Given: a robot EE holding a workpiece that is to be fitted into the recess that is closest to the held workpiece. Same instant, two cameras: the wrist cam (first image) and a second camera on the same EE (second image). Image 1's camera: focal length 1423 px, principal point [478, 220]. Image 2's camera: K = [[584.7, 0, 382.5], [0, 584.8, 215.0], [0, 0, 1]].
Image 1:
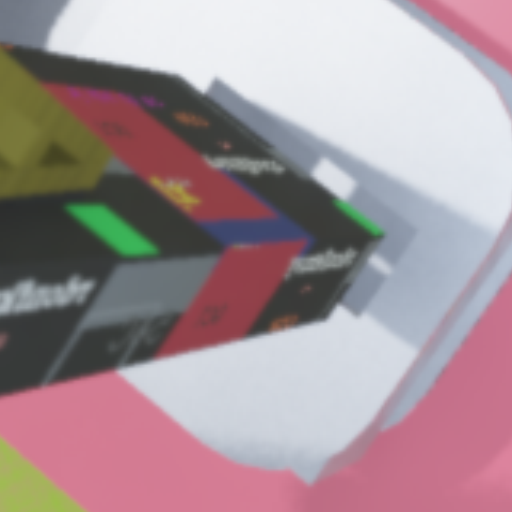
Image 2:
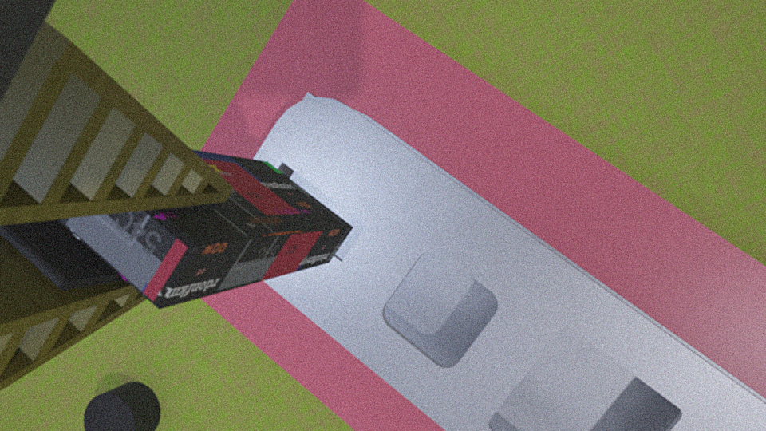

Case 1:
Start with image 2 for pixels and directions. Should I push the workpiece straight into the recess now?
Yes. It's lined up and straight, so slide it straight in.
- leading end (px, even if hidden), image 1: [255, 195]
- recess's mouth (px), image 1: [285, 195]
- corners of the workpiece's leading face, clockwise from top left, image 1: [184, 86], [377, 235], [328, 307], [139, 157]
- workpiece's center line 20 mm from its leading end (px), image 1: [171, 195]
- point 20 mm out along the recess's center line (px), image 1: [210, 195]
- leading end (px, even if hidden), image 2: [299, 211]
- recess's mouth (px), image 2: [311, 211]
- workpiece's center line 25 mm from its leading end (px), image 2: [255, 212]
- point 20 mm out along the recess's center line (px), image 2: [281, 212]
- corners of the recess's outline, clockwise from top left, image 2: [282, 161], [366, 225], [341, 262], [259, 197]
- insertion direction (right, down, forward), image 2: [0.26, -0.02, 0.96]
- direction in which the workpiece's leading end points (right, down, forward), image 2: [0.26, -0.02, 0.96]
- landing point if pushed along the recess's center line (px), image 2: [311, 211]
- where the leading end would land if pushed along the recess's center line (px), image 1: [285, 195]
